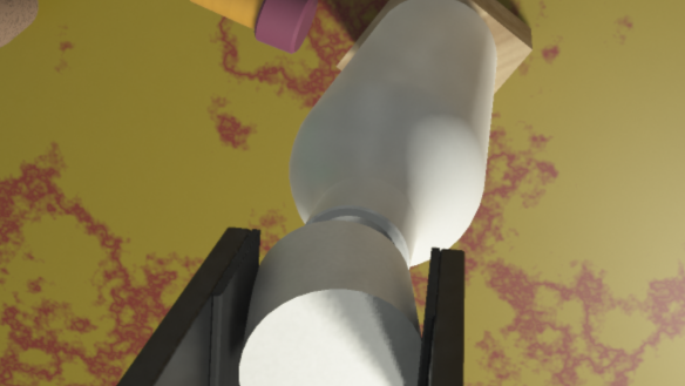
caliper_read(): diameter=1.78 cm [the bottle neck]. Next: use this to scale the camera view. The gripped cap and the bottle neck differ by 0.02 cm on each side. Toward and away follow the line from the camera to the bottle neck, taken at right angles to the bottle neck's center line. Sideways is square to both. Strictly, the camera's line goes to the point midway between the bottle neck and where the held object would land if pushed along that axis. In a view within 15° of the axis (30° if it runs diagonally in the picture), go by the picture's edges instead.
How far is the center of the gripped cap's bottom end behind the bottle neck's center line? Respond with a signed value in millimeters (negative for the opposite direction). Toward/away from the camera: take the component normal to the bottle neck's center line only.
0
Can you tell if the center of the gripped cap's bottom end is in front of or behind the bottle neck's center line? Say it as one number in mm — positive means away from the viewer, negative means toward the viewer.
0
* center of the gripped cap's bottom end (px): (333, 291)
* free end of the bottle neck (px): (351, 259)
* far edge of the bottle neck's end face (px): (332, 306)
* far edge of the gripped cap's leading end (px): (307, 357)
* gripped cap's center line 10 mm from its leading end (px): (333, 332)
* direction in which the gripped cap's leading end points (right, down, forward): [-0.13, -0.26, 0.96]
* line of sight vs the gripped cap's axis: 31°
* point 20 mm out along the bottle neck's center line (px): (321, 334)
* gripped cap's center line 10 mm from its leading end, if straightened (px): (316, 331)
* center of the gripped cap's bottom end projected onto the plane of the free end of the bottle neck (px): (347, 256)
